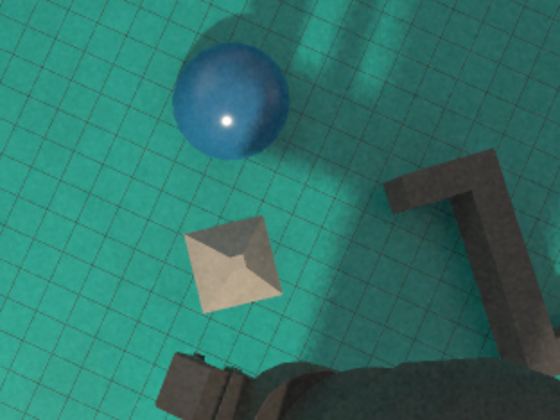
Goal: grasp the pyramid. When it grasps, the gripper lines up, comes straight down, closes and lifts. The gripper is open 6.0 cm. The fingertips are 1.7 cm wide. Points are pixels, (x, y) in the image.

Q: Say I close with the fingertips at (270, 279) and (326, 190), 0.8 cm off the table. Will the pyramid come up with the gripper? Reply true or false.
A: false
